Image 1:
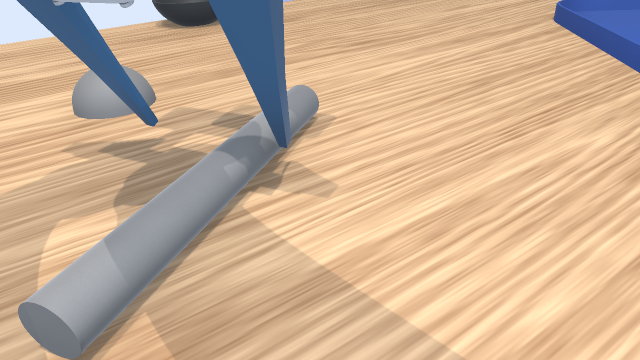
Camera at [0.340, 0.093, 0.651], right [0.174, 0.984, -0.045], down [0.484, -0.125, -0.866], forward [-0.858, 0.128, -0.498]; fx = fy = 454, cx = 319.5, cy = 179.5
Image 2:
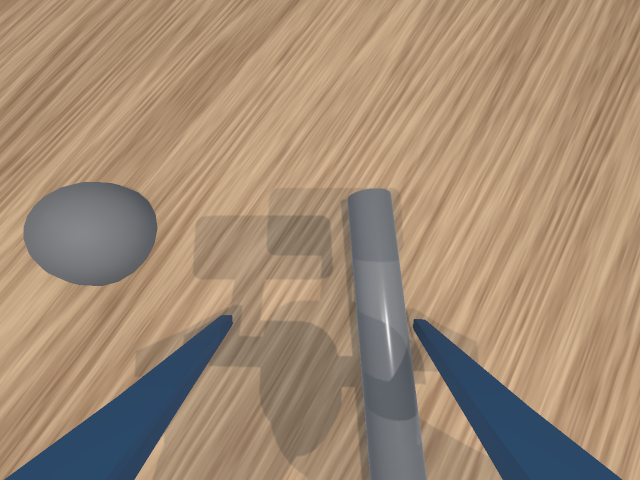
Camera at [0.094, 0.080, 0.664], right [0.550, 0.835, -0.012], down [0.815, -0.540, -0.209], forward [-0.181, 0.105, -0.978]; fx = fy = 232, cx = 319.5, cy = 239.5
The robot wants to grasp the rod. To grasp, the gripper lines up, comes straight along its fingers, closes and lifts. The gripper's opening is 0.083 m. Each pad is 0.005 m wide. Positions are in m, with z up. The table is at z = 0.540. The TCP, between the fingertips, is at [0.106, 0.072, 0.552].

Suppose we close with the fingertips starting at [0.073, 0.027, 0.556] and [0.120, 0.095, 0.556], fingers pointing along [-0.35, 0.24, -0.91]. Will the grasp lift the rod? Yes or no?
No
